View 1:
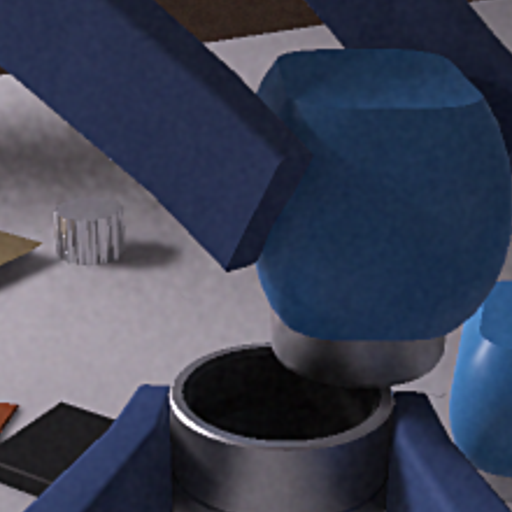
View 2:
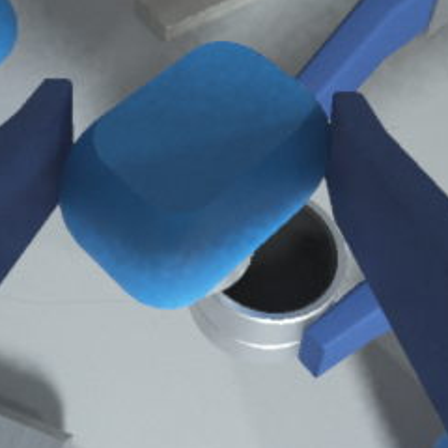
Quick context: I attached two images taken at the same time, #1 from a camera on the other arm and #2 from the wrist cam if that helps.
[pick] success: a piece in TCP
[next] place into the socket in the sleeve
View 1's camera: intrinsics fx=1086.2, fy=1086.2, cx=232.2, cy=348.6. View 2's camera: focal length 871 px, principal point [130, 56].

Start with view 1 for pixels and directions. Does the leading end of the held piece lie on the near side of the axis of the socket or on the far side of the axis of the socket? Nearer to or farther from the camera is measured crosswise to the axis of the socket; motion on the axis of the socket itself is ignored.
Far side
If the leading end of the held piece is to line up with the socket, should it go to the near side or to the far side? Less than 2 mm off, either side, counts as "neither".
Near side
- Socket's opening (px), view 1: [281, 390]
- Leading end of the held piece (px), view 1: [356, 349]
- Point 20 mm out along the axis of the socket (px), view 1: [284, 277]
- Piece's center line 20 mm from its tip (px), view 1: [362, 241]
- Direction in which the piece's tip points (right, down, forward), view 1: [0.00, 0.90, 0.44]
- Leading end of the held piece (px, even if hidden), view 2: [189, 240]
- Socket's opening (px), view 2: [268, 248]
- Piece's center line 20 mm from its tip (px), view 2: [194, 195]
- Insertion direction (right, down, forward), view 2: [0.00, 0.66, 0.75]
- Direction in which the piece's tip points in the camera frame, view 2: [0.00, 0.66, 0.75]
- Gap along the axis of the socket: 1.1 mm
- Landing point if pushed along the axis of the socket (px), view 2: [189, 243]
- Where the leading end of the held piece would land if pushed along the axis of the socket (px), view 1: [356, 354]
